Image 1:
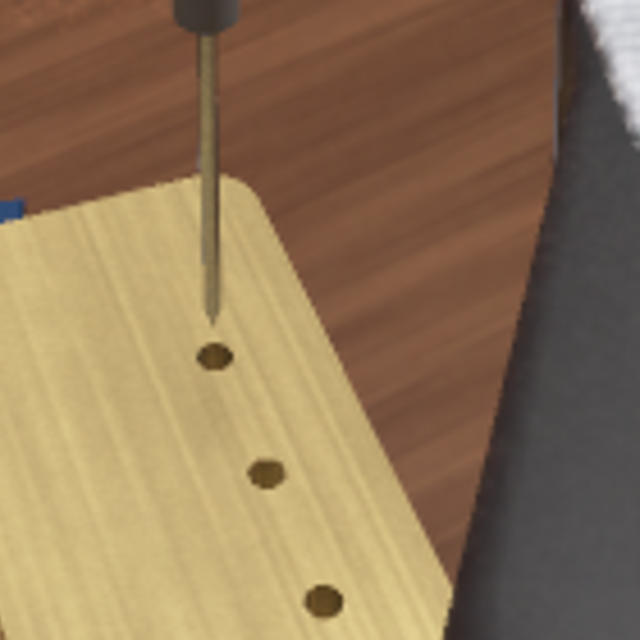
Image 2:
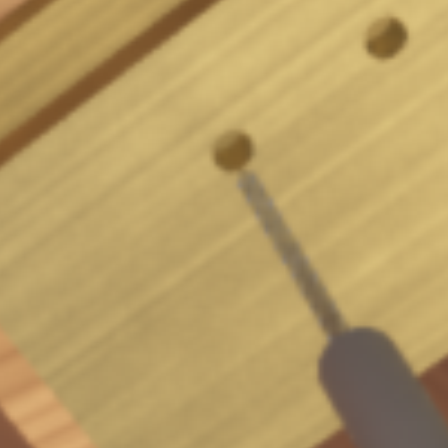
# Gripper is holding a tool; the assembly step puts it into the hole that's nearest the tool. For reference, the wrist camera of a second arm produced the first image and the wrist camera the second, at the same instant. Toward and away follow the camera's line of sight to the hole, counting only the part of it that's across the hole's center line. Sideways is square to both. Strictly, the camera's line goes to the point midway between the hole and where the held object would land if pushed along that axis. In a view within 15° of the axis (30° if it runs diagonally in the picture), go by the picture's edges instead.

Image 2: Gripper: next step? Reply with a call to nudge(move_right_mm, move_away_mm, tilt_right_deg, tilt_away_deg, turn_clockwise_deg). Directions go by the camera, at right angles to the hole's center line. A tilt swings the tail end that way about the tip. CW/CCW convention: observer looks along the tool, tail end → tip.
nudge(0.2, -0.1, 0, 0, 0)
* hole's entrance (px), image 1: [215, 357]
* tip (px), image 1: [212, 325]
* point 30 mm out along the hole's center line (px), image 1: [212, 144]
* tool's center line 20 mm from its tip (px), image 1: [210, 184]
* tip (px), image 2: [241, 171]
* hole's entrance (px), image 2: [232, 151]
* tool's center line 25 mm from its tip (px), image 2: [307, 280]
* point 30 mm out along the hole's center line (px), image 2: [310, 278]
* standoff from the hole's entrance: 5 mm
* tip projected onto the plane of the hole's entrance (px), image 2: [231, 153]
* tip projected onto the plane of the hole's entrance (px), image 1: [213, 355]
